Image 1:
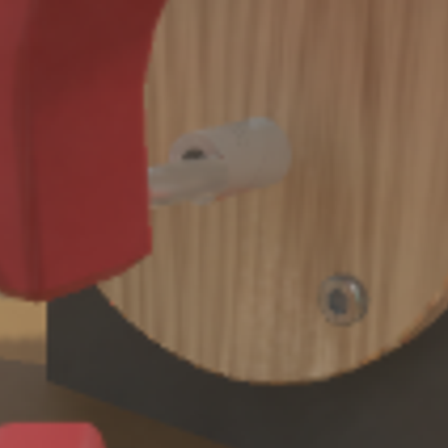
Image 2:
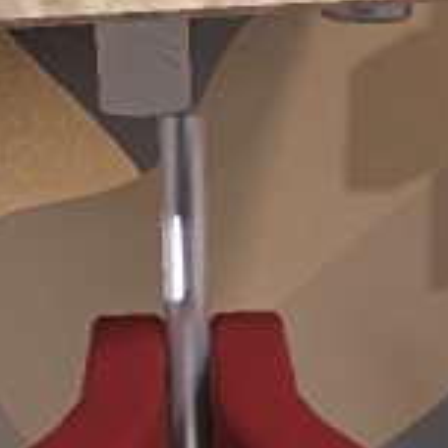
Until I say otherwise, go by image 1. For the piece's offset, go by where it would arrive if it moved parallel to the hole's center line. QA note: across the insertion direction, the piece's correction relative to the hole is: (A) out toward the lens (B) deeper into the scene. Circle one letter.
B
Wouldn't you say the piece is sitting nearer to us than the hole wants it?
Yes
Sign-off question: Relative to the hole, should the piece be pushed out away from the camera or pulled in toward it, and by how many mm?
Out away from the camera, 3.0 mm
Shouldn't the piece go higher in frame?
Yes
